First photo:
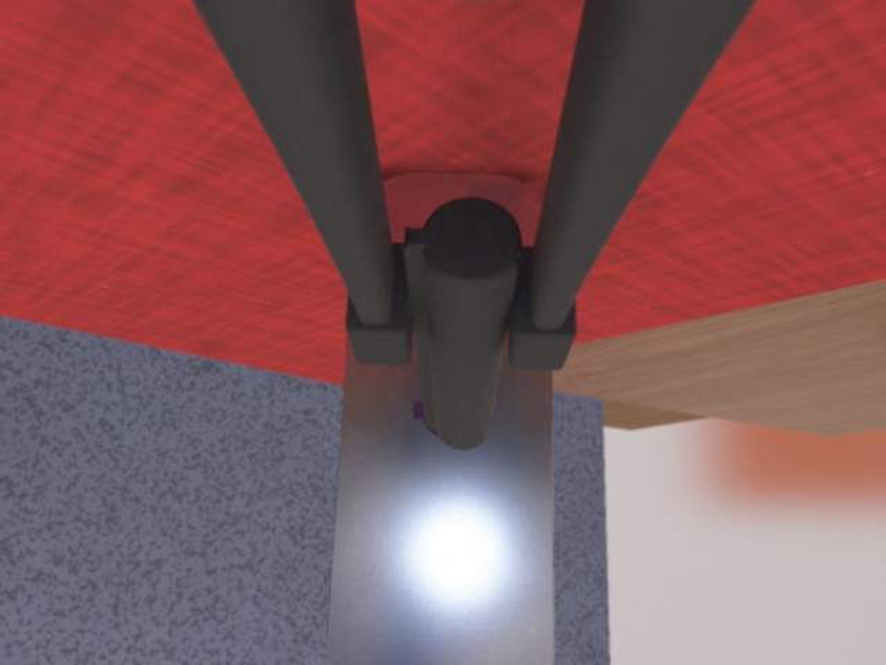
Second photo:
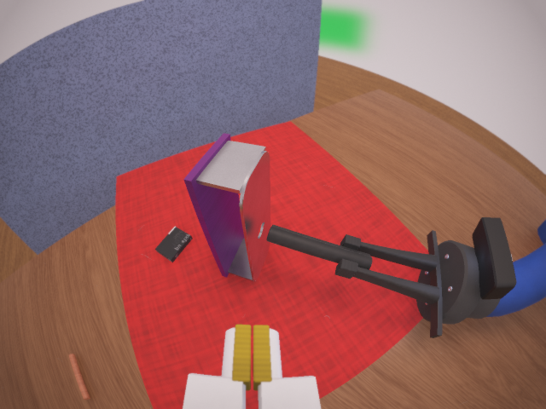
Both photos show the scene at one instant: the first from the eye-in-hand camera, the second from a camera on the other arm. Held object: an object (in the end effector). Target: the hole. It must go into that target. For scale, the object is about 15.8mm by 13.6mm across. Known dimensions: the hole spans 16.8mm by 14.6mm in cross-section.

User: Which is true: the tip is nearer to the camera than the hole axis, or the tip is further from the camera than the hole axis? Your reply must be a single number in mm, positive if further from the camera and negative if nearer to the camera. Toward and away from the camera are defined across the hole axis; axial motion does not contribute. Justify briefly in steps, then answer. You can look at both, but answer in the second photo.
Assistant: Tip at (269, 233), hole at (260, 230)
Gap along the axis ≈ 8.8 mm
Pushed straight in, it lands at (259, 230)
Its miss has a component of 1.5 px nearer to the camera
Scale that way ≈ 0.26 px/mm
Offset = 1.5 / 0.26 = 5.8 mm
Answer: -5.8

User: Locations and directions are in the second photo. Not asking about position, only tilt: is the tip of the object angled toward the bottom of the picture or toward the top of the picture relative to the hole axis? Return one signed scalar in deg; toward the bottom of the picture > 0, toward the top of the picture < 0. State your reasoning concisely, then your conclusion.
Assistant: Tip at (269, 233)
50 mm back along its center line: (325, 251)
If it were straight, that would be at (326, 247)
The difference has a component of 3.7 px toward the bottom of the picture
At about 1.2 px/mm, that's 3.7 / 1.2 = 3.1 mm
Its tail end leans asin(3.1 / 50) = 4° that way, so its tip points toward the top of the picture
Answer: -4

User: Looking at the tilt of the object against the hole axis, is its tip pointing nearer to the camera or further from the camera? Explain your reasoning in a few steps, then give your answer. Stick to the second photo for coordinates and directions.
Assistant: If it were straight, the object would be seen about 79° from end-on
It's seen about 84° from end-on
Its tail end leans 84 - 79 = 5° further from the camera, so its tip points nearer to the camera
Answer: Nearer
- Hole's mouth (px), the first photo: (449, 411)
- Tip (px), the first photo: (462, 423)
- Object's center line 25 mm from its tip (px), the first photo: (464, 391)
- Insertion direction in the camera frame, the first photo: [0.02, 0.28, 0.96]
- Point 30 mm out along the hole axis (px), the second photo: (293, 239)
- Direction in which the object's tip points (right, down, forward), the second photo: [-0.94, -0.30, 0.14]
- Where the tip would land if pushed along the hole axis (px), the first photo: (462, 429)
